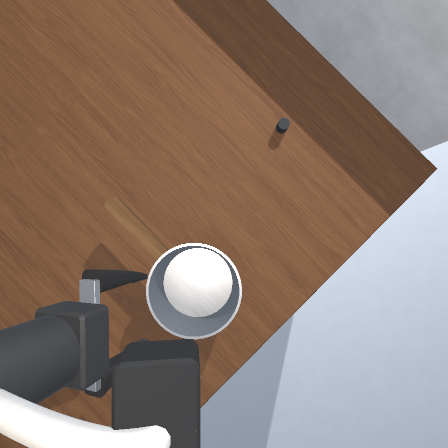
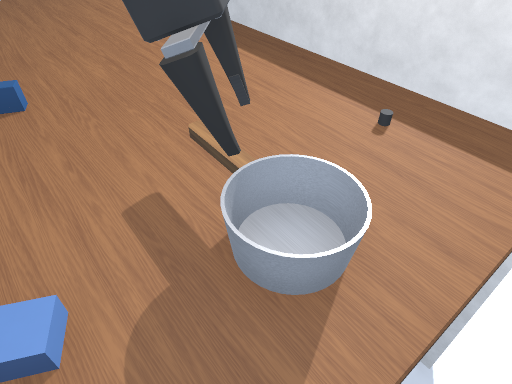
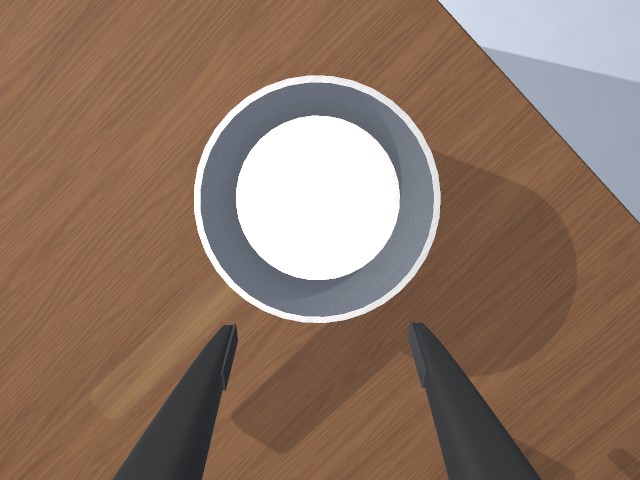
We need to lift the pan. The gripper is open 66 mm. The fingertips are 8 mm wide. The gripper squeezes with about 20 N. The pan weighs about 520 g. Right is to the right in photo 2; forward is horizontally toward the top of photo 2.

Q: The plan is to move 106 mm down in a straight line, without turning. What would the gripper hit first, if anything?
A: The pan
